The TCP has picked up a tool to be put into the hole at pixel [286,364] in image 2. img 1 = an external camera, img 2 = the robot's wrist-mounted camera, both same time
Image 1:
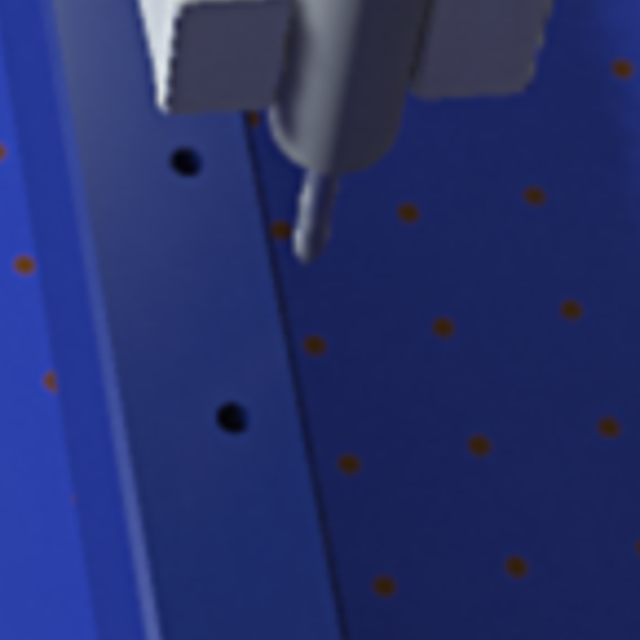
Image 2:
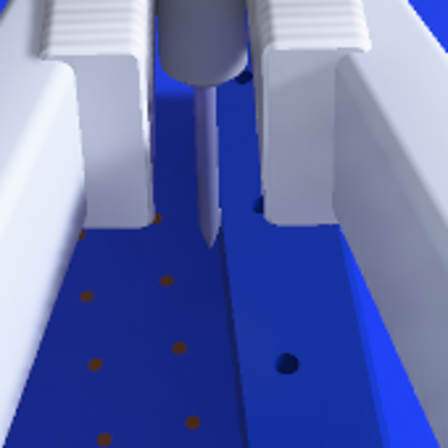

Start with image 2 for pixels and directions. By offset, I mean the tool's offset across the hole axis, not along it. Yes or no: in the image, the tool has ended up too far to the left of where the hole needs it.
Yes
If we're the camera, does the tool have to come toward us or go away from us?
toward us
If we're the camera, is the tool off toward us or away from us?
away from us
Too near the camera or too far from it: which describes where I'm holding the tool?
Too far from it.
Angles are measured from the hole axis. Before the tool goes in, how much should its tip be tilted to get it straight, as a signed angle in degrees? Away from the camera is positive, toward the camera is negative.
+5.3°
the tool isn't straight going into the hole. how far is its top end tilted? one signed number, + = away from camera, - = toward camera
+5.3°
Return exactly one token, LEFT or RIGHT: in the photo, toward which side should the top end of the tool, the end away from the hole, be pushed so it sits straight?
LEFT
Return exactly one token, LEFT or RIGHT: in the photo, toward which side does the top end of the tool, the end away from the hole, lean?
RIGHT
